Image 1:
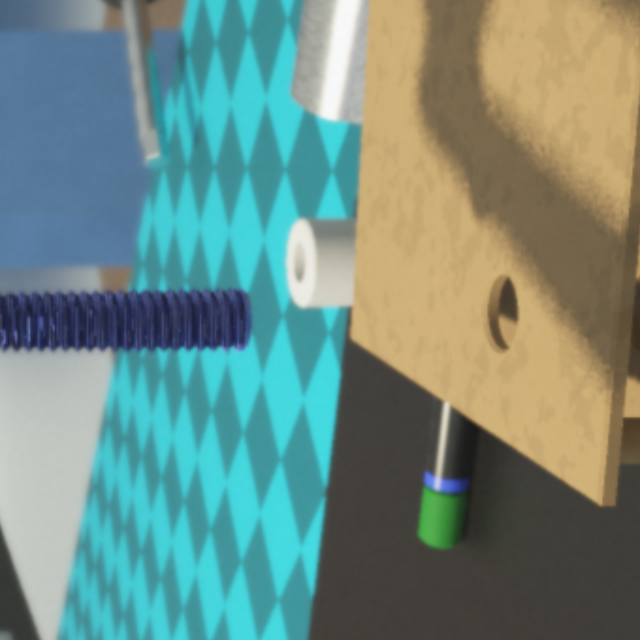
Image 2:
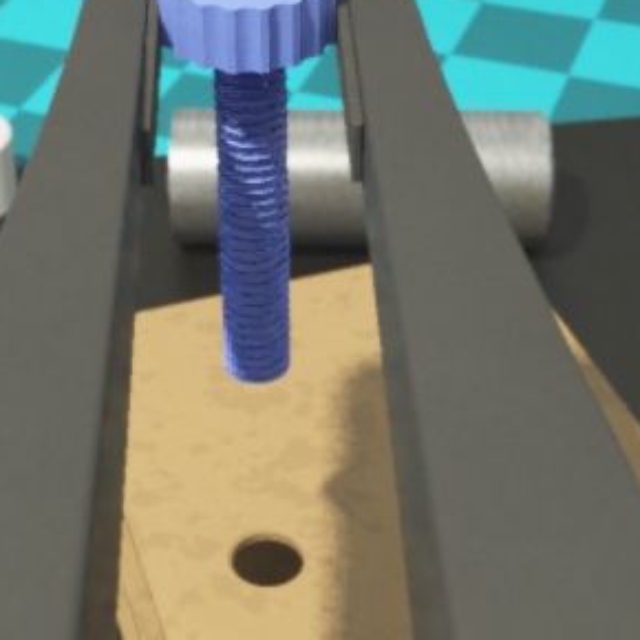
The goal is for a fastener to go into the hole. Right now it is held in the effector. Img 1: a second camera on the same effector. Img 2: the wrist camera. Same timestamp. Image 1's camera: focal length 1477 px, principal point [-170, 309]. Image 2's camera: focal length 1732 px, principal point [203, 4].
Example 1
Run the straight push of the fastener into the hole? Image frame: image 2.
No. Move the fastener 1 mm right. Then slide it straight in.
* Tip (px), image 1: [244, 319]
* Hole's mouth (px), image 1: [499, 312]
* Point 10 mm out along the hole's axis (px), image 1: [416, 313]
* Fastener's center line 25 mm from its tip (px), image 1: [38, 321]
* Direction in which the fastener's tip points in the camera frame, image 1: [1.00, -0.01, -0.02]
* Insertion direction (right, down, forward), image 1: [1.00, -0.01, -0.02]
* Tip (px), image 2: [257, 363]
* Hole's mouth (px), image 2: [267, 556]
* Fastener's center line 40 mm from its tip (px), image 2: [250, 67]
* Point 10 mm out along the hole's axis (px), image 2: [266, 496]
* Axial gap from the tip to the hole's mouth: 31 mm
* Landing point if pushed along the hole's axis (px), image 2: [263, 556]
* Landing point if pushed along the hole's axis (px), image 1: [498, 316]
